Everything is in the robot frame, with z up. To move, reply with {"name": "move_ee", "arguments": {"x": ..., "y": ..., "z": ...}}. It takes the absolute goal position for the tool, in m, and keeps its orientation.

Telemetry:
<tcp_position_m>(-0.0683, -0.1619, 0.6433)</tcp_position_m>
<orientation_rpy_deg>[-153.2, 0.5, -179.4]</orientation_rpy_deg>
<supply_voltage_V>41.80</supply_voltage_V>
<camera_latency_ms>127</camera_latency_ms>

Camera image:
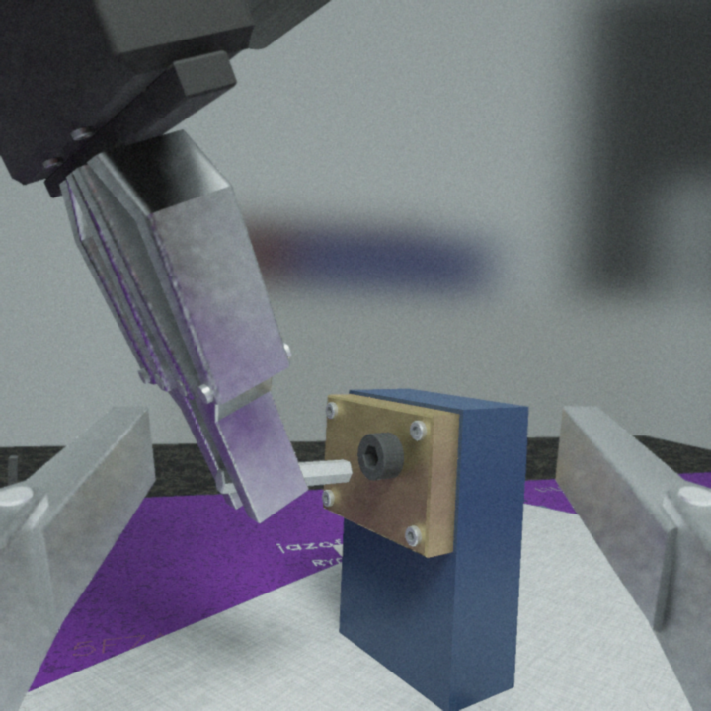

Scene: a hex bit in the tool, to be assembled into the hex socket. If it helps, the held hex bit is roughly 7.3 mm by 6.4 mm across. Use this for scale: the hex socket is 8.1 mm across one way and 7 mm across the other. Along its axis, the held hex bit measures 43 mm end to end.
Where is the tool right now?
(-0.0683, -0.1619, 0.6433)

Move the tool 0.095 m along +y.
{"name": "move_ee", "arguments": {"x": -0.0683, "y": -0.0669, "z": 0.6433}}
